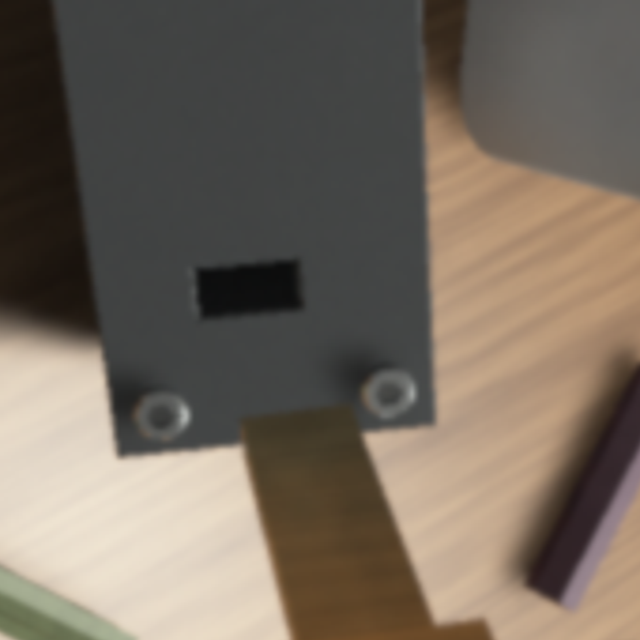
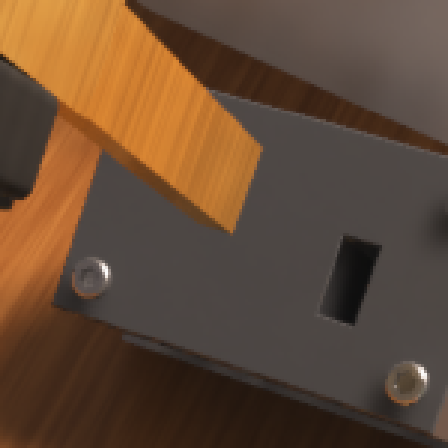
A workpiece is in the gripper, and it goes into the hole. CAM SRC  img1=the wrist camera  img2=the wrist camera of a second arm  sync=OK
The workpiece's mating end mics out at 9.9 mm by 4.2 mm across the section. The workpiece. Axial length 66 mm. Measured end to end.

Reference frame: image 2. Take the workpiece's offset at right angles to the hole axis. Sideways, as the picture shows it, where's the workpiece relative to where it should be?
Too far left
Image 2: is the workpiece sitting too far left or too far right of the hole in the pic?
too far left
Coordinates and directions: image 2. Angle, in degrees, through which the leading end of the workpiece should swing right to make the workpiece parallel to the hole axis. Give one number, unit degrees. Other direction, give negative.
+1
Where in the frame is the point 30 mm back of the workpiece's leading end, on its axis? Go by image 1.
(350, 600)
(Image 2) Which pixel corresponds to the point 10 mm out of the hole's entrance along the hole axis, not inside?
(328, 265)
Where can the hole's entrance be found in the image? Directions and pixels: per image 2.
(348, 280)
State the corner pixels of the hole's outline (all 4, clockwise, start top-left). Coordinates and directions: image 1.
(192, 269), (298, 259), (302, 308), (198, 318)
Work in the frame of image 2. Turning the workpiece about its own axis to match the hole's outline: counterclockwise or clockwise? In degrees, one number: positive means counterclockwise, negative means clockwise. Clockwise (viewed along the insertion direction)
0
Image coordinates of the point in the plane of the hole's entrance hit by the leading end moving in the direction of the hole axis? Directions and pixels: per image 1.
(260, 263)
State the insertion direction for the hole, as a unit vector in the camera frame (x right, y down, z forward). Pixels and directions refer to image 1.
[-0.13, -0.55, 0.83]
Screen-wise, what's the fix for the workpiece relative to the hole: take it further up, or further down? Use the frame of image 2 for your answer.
Take it further down on the screen.
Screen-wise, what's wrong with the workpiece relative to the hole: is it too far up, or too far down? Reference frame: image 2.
It's too far up on the screen.
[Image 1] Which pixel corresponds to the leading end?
(297, 432)
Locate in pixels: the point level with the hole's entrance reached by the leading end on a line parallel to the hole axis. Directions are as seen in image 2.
(334, 263)
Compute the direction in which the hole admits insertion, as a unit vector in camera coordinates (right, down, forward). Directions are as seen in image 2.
[0.28, 0.02, 0.96]
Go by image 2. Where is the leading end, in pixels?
(230, 186)
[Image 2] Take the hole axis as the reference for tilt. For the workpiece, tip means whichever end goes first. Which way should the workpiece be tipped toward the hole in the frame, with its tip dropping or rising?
rising
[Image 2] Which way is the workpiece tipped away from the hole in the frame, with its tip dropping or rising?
dropping
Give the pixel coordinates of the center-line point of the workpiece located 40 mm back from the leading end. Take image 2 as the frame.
(72, 44)
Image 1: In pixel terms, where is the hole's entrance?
(248, 289)
